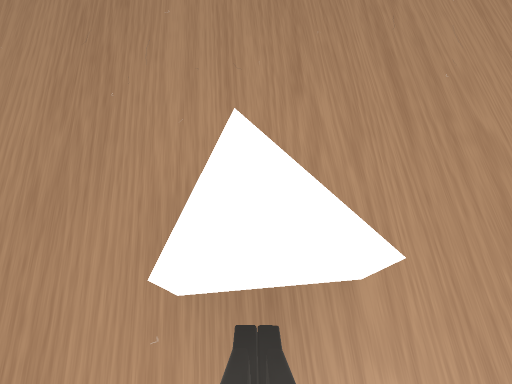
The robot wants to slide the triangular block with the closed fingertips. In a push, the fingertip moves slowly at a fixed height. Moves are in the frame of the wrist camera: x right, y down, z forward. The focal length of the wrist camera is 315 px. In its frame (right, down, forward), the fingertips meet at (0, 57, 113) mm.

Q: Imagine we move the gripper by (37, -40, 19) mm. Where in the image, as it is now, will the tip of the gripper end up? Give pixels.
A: (344, 231)

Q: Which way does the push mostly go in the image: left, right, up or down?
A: up

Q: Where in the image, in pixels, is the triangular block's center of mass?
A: (260, 226)

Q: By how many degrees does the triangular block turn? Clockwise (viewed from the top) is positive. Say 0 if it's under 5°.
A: -33
